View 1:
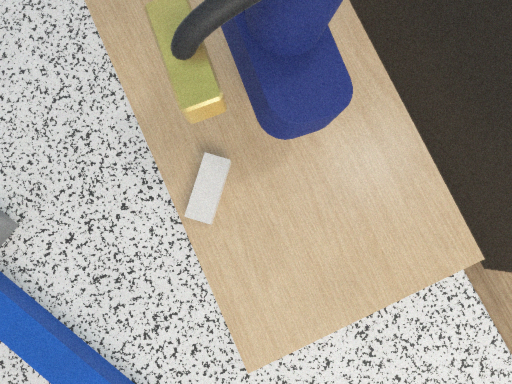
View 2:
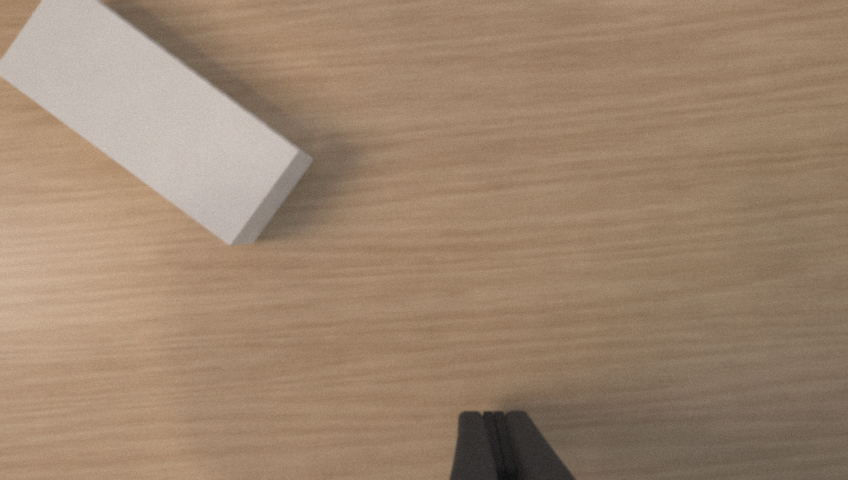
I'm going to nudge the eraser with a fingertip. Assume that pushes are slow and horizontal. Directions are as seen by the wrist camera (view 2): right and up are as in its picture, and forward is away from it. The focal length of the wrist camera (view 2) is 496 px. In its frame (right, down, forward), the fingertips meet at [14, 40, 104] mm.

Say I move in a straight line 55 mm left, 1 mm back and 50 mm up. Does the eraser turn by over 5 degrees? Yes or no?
No

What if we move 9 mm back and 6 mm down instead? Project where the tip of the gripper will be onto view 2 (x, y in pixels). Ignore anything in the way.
[498, 479]
